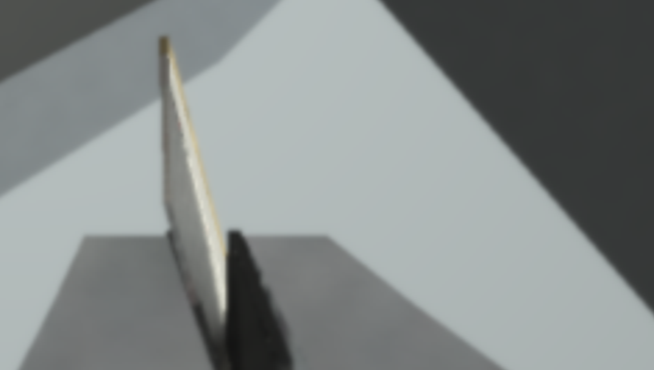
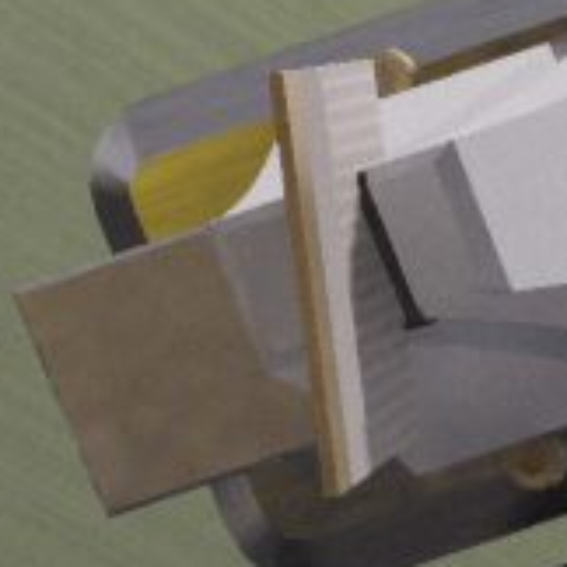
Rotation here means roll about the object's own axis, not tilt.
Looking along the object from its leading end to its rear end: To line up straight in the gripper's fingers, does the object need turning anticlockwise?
Yes
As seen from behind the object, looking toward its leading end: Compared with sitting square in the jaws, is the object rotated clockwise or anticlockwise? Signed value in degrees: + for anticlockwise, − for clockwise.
15.6
